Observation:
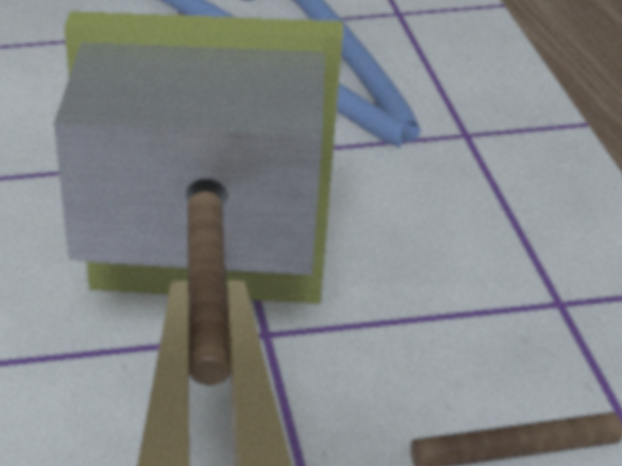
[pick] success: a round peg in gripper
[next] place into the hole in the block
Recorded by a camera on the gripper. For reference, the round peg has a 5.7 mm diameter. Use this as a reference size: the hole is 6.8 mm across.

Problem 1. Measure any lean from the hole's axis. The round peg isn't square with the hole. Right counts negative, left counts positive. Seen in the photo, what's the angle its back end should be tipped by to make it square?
6.4°
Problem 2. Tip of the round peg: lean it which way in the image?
Right
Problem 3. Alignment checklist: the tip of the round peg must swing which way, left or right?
right
